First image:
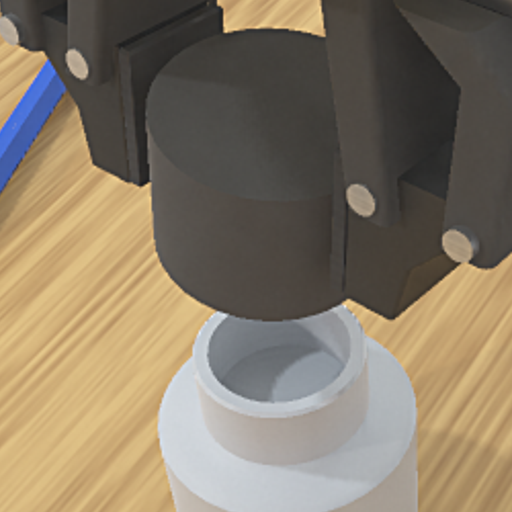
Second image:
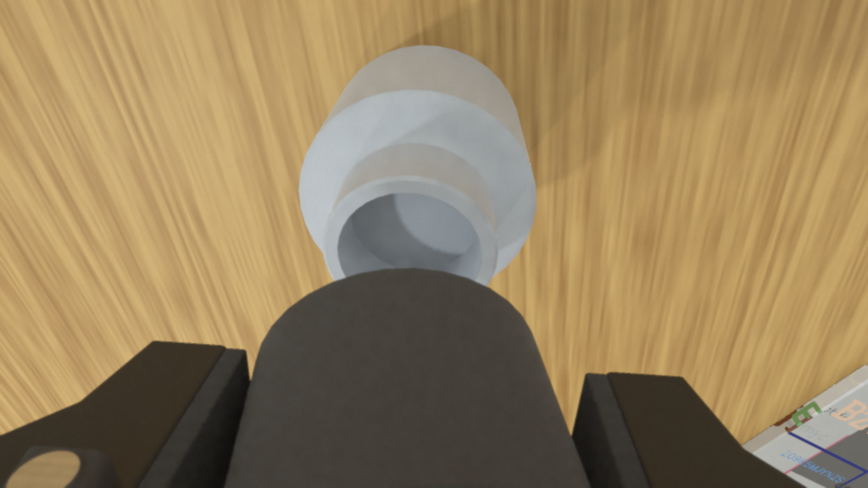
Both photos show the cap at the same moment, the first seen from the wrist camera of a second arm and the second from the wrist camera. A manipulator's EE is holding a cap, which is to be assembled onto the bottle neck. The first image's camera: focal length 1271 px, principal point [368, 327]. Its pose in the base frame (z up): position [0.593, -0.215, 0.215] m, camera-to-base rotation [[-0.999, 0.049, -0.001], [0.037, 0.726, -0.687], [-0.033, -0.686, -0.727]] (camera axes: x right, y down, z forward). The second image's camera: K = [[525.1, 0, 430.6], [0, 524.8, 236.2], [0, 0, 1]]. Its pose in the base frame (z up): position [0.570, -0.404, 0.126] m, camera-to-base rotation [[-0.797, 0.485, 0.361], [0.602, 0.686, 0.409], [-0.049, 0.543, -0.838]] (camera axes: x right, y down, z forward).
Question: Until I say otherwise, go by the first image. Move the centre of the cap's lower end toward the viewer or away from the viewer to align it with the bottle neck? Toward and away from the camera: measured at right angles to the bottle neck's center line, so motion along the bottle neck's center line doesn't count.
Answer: away
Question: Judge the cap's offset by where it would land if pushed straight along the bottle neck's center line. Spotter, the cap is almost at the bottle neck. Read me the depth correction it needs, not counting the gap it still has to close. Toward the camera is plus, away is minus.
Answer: -0.8 mm
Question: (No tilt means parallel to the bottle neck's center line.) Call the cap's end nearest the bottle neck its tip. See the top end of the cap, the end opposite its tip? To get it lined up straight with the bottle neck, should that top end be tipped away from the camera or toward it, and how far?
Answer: Away from the camera, 6 degrees.
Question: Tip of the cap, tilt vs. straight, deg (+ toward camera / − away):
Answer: -6°
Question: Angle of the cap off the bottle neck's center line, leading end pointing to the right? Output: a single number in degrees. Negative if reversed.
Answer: -6
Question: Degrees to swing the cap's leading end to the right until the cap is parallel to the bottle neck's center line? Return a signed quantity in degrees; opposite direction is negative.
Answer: 6
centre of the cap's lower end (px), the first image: [269, 233]
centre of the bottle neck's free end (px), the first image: [279, 347]
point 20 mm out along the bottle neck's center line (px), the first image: [269, 265]
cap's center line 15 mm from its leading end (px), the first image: [272, 165]
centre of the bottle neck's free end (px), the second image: [409, 256]
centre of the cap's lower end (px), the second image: [399, 379]
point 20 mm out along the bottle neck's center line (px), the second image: [397, 337]
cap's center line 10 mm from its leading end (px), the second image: [404, 446]
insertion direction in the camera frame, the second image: [0.05, -0.54, 0.84]
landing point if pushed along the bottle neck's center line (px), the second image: [415, 257]
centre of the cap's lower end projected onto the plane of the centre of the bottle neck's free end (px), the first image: [283, 350]
